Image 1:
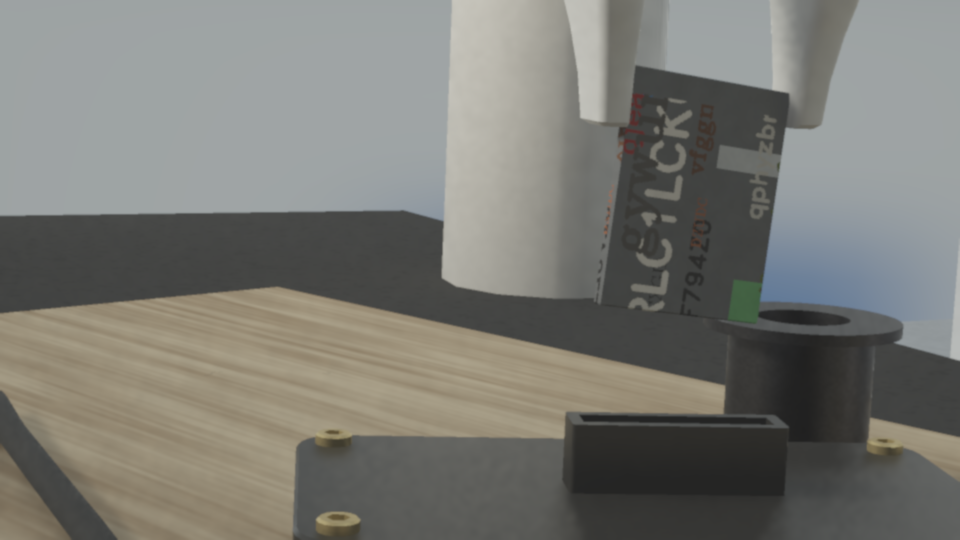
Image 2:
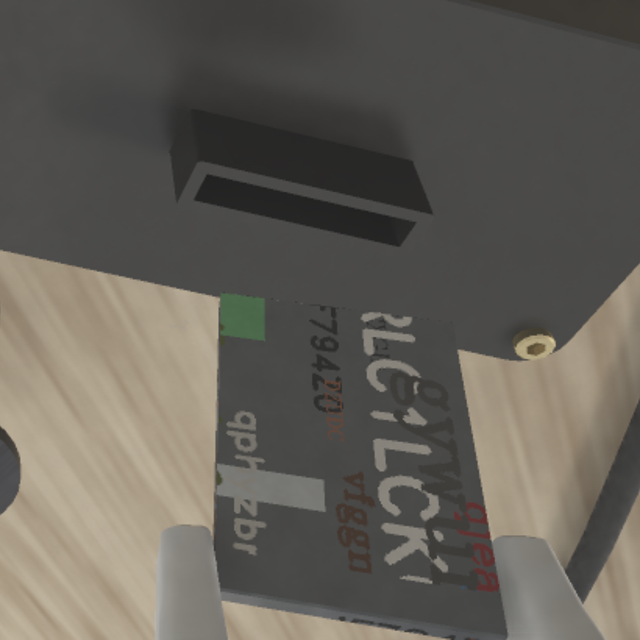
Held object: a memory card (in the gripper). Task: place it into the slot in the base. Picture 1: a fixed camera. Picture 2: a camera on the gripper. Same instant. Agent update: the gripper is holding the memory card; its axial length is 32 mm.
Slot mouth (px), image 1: (676, 419)
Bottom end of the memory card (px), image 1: (676, 314)
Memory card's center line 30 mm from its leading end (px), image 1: (708, 94)
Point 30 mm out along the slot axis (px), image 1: (688, 200)
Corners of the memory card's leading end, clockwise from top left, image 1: (593, 303), (749, 322), (756, 324), (600, 305)
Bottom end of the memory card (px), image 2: (333, 312)
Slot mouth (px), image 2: (305, 211)
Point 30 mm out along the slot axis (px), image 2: (363, 434)
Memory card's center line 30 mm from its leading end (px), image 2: (354, 595)
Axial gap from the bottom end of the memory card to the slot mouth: 14 mm
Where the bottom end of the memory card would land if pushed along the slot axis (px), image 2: (308, 216)
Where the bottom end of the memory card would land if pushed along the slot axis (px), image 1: (670, 418)
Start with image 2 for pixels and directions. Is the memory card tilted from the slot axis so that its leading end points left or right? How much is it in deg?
Right, 8°
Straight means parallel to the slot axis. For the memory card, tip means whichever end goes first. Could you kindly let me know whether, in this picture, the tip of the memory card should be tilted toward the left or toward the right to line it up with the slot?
The tip should be tilted toward the left.
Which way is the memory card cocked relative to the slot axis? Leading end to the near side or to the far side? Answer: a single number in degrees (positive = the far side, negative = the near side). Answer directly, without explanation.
-1
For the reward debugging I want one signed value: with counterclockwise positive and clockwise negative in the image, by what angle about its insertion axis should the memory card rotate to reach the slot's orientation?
-15°
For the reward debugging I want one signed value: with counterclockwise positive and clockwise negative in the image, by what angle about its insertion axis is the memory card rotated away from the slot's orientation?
15°
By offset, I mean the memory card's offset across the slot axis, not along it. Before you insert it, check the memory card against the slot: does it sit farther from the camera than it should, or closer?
Farther
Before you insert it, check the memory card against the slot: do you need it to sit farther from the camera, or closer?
Closer
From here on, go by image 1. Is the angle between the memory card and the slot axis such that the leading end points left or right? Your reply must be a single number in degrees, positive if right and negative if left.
-5
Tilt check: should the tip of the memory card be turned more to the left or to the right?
right
